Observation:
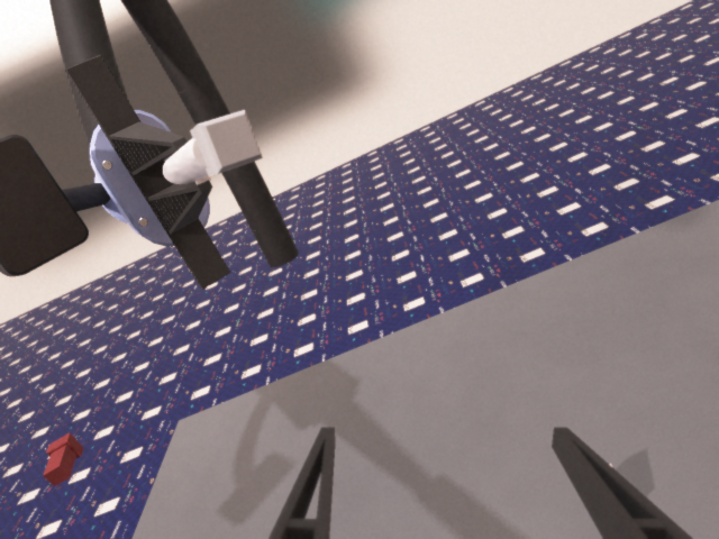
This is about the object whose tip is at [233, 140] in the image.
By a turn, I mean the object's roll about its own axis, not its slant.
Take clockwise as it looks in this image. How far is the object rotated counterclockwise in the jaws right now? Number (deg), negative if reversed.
-8.4
